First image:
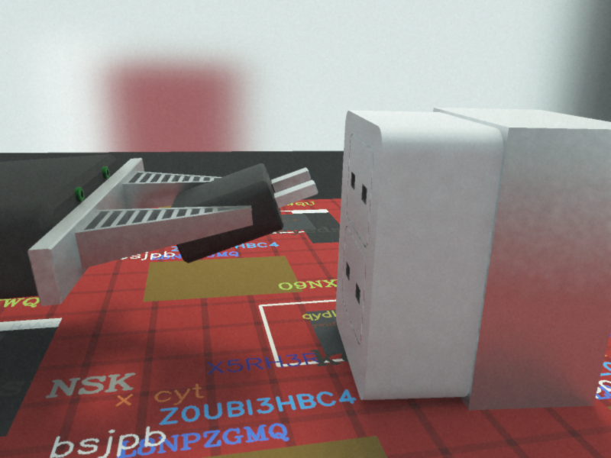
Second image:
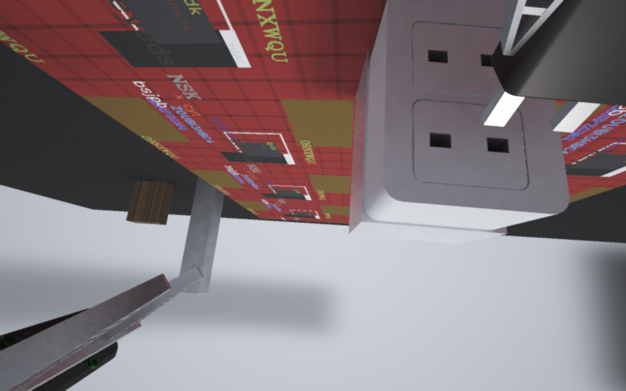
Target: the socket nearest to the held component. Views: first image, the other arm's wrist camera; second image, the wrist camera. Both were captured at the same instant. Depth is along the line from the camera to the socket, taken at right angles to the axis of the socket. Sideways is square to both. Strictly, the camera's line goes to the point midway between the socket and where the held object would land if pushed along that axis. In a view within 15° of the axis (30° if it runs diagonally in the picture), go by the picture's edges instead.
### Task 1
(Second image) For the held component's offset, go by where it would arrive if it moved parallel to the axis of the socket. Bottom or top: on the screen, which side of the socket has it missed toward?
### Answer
bottom

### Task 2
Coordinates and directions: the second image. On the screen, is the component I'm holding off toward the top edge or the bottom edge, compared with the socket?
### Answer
bottom

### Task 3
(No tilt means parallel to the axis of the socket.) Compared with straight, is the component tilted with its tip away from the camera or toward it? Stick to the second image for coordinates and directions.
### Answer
It's tilted with its tip toward the camera.

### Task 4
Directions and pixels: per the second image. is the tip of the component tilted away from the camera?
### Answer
no

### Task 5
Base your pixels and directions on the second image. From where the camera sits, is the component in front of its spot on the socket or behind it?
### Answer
behind

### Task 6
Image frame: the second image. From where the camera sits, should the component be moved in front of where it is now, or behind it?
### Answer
in front

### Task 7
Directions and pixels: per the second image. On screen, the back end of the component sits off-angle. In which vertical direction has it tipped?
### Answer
Up
